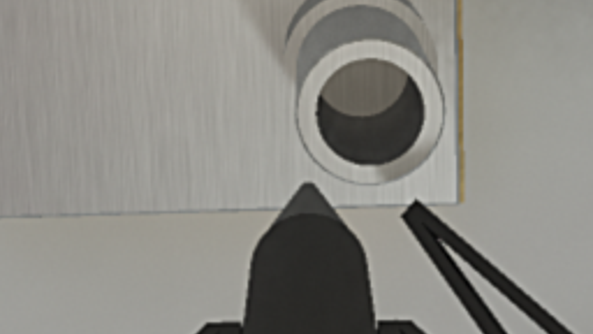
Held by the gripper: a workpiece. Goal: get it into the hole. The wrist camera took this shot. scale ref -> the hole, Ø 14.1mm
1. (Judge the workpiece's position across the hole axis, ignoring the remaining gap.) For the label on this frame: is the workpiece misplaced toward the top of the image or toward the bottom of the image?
Bottom
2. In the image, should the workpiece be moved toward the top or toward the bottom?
Top
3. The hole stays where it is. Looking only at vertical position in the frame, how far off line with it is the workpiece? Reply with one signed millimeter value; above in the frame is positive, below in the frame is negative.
-9 mm
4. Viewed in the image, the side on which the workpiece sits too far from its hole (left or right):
Left
